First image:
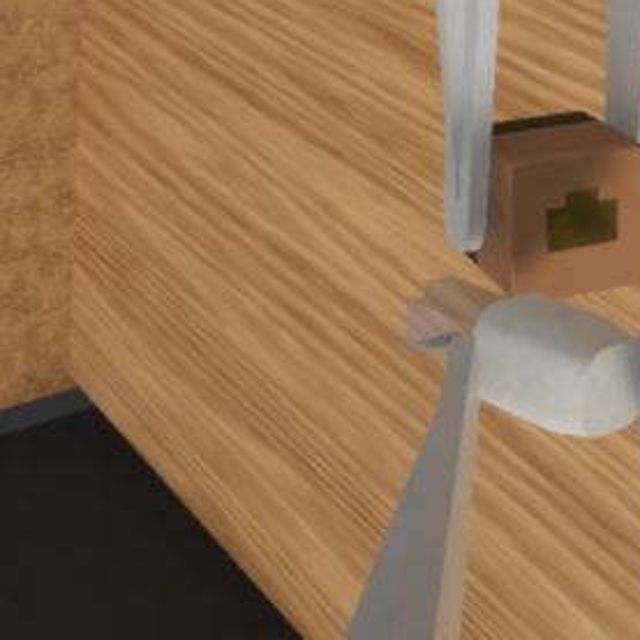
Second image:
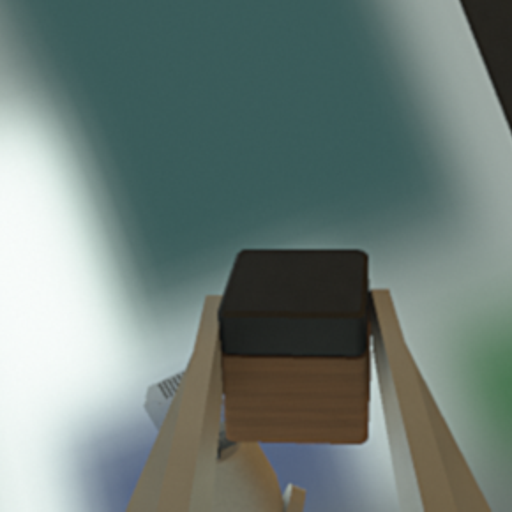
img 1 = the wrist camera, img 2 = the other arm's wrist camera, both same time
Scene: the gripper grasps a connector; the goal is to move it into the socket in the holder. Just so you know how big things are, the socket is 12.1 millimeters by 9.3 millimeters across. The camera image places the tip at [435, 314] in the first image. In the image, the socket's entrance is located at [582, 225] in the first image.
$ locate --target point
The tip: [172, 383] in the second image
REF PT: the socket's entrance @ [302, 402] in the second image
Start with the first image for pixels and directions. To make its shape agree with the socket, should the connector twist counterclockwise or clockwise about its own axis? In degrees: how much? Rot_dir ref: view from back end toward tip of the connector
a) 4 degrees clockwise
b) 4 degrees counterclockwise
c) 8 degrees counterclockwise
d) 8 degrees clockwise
c
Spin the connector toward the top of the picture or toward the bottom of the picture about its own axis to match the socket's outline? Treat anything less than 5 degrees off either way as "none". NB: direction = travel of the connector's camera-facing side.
down
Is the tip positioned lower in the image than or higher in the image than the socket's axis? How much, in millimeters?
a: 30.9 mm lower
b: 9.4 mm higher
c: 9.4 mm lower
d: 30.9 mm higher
c
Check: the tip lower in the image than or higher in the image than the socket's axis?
lower
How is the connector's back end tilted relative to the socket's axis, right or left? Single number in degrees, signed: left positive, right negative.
-24
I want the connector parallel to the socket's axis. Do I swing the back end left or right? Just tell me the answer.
left
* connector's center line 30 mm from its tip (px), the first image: [588, 377]
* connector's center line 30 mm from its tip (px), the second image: [246, 507]
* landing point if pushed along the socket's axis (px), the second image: [171, 371]
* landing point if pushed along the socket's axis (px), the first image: [429, 307]
